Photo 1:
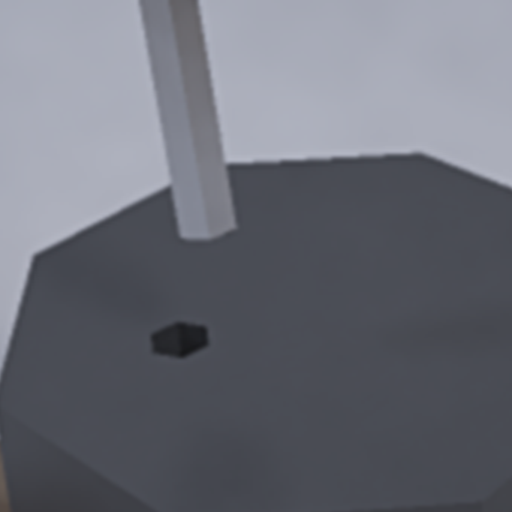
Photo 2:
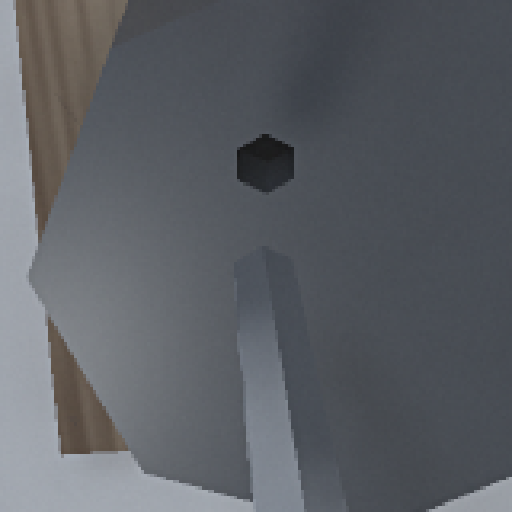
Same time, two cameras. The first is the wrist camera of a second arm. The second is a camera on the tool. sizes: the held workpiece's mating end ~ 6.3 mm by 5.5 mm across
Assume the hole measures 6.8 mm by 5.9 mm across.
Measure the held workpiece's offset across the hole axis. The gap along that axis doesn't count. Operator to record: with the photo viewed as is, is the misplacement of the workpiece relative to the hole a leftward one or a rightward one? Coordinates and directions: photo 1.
Rightward
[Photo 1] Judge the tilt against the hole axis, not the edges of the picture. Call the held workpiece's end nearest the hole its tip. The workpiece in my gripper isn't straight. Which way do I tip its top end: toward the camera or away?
Toward the camera.
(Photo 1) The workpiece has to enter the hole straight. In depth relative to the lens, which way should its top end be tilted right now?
Toward the lens
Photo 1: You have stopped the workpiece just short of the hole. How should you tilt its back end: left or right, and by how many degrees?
Right, 4°
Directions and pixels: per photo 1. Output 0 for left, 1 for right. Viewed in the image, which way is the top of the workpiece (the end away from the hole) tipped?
0
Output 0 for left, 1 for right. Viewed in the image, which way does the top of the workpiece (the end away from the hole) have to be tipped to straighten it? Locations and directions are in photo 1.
1
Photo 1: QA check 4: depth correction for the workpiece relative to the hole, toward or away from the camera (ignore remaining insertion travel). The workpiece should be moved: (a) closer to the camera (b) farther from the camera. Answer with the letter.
b
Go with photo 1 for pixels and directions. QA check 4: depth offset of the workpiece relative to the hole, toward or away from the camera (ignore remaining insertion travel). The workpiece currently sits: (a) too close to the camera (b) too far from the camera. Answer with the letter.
a
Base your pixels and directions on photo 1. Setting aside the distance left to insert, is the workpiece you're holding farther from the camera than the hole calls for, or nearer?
Nearer
